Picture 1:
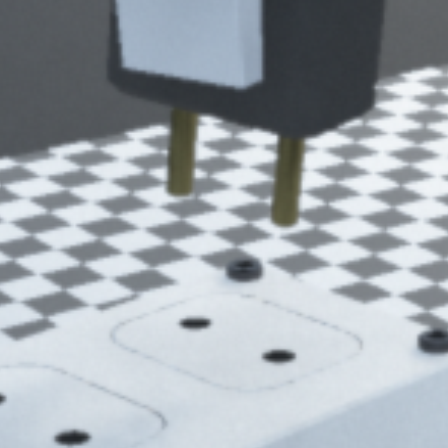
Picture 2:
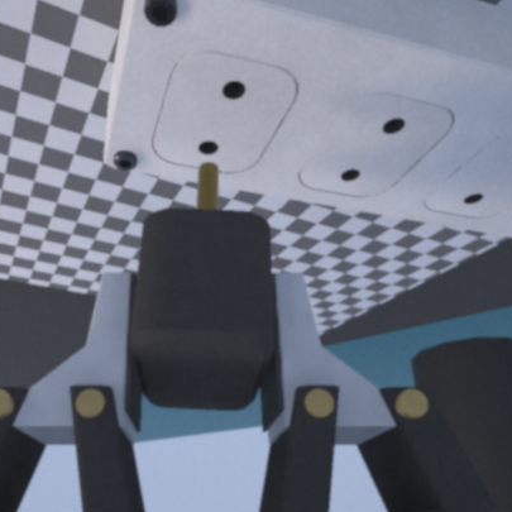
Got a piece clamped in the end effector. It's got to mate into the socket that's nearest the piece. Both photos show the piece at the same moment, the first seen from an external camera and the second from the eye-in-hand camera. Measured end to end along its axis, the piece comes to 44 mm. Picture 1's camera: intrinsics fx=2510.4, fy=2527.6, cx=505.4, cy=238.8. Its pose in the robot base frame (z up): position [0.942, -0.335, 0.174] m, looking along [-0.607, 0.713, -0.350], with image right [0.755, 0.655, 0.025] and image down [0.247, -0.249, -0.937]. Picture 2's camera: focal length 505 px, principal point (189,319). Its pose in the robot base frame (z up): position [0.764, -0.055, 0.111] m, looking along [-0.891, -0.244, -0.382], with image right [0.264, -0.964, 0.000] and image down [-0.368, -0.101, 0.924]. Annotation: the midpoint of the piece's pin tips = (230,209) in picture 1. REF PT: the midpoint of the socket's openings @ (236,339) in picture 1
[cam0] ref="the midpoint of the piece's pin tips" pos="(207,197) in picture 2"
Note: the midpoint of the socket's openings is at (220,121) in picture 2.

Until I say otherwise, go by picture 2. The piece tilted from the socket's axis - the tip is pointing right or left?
right
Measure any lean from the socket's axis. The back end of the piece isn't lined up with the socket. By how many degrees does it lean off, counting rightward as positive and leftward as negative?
-2°
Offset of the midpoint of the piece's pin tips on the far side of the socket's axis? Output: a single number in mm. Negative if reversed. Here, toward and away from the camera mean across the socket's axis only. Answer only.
3
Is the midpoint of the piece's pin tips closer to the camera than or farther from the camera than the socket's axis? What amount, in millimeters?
3 mm farther
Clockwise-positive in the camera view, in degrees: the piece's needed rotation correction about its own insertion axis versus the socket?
15°
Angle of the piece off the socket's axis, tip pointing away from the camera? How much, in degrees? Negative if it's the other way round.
5
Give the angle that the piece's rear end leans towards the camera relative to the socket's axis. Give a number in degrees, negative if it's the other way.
5
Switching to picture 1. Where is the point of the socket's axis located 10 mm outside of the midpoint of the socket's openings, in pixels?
(235,279)
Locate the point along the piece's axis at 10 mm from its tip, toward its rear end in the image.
(236,147)
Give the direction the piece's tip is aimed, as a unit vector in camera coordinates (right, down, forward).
[-0.12, 0.93, 0.34]
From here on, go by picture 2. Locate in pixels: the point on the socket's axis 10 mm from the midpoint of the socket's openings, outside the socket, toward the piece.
(221,154)
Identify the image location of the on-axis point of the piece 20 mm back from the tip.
(204,272)
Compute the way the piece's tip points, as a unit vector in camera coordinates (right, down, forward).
[0.05, -0.89, 0.45]
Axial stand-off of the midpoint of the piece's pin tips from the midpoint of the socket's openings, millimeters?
20 mm
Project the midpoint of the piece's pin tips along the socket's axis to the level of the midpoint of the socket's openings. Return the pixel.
(206,129)
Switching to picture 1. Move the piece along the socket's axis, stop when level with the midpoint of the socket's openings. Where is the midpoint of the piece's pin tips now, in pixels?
(232,329)
